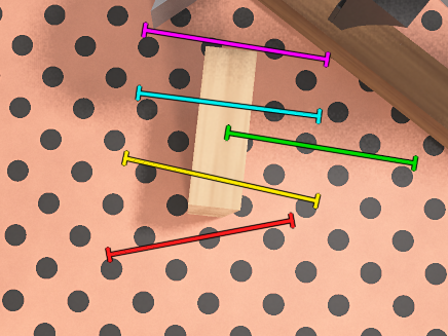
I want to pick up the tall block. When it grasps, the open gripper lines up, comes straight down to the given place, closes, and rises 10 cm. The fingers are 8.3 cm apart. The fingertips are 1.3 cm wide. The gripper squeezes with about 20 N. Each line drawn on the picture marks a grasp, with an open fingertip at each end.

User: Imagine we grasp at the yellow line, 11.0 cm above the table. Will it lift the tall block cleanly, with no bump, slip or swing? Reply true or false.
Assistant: true
